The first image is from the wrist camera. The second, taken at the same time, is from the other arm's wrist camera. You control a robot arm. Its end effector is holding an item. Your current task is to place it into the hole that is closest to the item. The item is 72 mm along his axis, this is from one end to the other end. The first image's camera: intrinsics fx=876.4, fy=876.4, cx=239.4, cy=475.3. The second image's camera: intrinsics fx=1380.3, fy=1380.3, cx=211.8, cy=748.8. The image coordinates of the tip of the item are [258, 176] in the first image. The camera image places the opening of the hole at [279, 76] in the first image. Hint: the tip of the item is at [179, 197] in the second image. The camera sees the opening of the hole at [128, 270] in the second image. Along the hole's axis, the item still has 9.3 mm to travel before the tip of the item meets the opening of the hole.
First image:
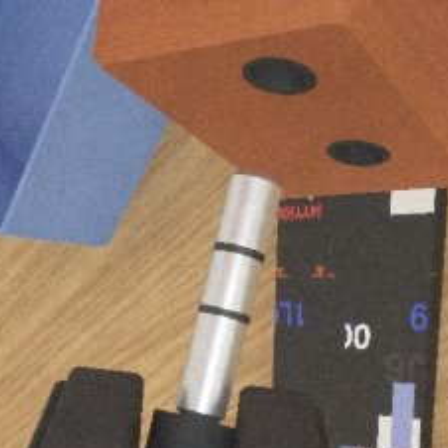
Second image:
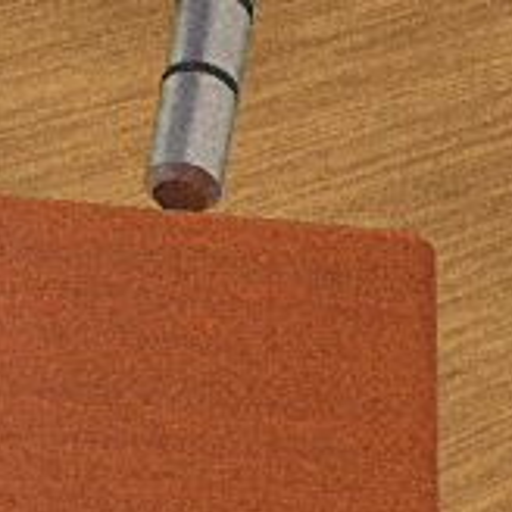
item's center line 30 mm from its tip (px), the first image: [198, 419]
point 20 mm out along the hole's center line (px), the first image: [255, 251]
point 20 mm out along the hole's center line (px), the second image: [136, 31]
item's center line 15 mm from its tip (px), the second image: [210, 36]
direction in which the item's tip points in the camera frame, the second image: [-0.16, 0.96, -0.22]
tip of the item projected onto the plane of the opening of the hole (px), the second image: [177, 306]
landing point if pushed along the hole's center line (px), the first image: [268, 99]

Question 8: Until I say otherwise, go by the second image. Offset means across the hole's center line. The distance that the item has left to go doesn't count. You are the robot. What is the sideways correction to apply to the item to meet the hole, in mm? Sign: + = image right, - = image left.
-4 mm

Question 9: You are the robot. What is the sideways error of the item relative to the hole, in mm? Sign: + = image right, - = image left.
+4 mm

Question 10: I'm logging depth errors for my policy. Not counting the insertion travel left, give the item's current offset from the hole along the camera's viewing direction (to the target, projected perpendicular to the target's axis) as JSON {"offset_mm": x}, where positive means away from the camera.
{"offset_mm": 5}

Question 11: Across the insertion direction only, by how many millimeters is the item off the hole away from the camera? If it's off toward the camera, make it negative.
+5 mm

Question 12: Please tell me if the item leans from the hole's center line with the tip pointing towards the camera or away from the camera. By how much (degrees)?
towards, 2°

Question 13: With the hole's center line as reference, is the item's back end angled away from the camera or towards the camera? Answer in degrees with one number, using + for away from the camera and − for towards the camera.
2

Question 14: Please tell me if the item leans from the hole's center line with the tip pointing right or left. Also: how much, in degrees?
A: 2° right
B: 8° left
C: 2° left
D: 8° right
B
